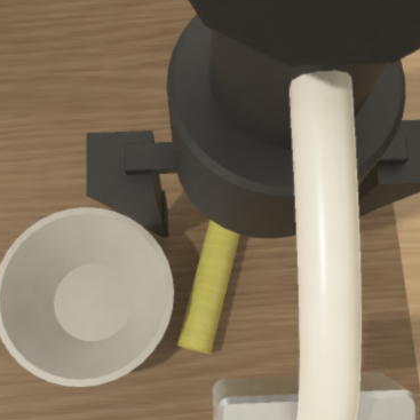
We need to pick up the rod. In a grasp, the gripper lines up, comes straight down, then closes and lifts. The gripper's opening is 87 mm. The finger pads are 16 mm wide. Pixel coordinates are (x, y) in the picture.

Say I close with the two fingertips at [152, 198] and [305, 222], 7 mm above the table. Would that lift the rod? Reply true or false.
true
